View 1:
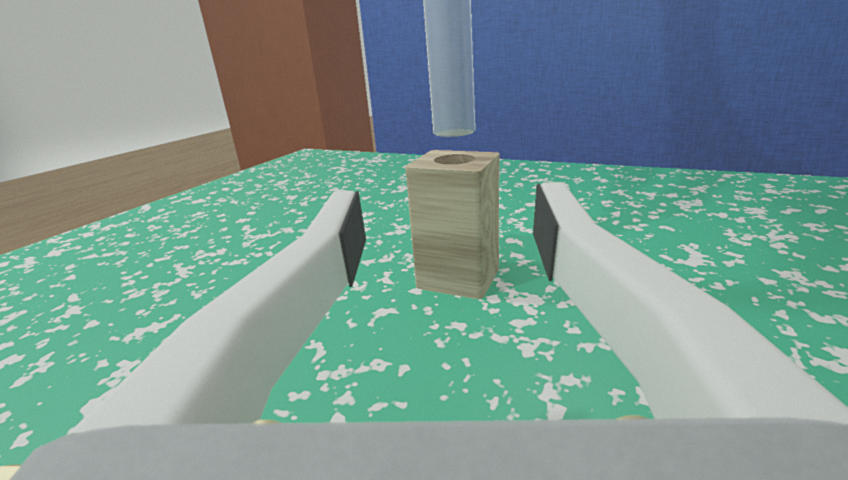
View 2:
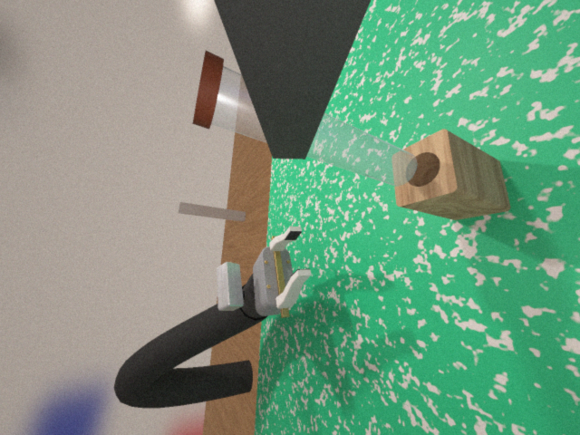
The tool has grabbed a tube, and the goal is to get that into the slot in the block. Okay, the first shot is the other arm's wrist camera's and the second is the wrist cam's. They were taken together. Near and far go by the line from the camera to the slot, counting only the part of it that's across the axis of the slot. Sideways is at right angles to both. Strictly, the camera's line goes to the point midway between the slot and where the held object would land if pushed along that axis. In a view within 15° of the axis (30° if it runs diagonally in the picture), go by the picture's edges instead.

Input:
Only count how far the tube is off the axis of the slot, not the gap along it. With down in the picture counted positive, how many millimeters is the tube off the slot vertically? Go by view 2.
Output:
5 mm
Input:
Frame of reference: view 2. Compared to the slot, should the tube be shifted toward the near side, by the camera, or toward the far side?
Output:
Toward the near side, 2 mm.
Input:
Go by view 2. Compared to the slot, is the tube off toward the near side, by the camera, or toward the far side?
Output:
Toward the far side, 2 mm.
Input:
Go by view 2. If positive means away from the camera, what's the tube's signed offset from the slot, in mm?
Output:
+2 mm
